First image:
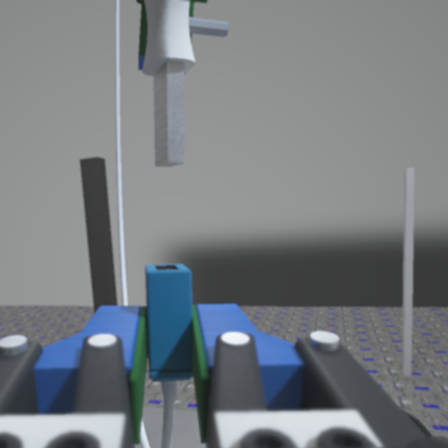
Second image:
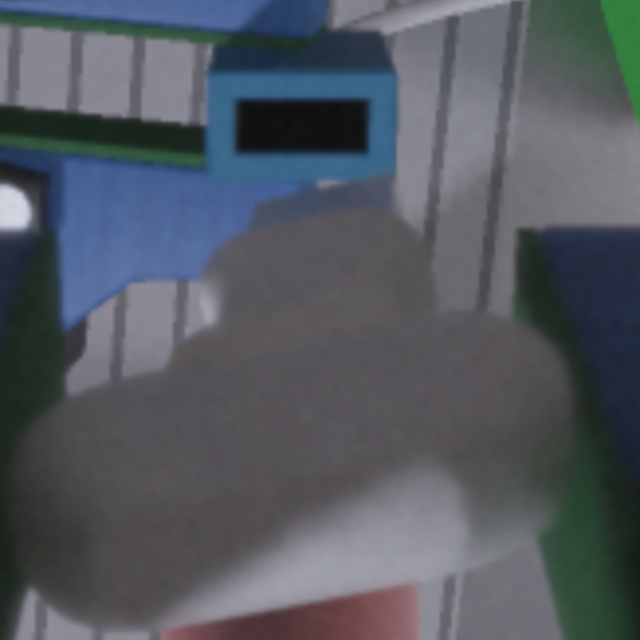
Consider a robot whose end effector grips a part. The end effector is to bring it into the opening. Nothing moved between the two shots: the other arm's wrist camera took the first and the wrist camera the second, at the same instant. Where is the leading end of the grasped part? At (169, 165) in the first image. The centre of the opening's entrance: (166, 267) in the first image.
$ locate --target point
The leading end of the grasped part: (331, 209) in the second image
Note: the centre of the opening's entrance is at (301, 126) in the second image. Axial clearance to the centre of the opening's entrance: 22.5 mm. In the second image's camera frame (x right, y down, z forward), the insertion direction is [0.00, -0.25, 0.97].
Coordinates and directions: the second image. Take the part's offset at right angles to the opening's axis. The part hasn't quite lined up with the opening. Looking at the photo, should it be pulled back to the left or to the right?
It should be pulled back to the left.
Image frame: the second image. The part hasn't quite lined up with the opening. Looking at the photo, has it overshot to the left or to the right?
It has overshot to the right.
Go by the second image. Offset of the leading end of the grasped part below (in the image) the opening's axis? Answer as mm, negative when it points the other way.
1.3
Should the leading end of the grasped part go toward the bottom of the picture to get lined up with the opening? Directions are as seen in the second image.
No
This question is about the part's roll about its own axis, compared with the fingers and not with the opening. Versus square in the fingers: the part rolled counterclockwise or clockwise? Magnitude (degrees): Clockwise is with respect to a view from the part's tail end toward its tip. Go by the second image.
Counterclockwise, 13.5 deg
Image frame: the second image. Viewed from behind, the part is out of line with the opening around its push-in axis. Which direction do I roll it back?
Clockwise
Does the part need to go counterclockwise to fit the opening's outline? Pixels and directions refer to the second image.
No
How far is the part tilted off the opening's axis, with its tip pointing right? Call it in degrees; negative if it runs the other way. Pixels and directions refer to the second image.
3.9
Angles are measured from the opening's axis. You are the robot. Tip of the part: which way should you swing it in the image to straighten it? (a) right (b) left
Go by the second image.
b
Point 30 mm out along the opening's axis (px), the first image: (162, 128)
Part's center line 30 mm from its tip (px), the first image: (167, 15)
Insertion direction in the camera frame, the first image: [0.02, 0.99, 0.14]
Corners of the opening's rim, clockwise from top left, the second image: (233, 98), (370, 97), (369, 155), (234, 155)
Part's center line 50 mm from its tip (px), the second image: (282, 505)
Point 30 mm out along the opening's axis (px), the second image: (305, 218)
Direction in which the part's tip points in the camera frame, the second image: [0.07, -0.26, 0.96]
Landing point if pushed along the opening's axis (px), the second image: (325, 142)
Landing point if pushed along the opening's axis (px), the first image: (171, 266)
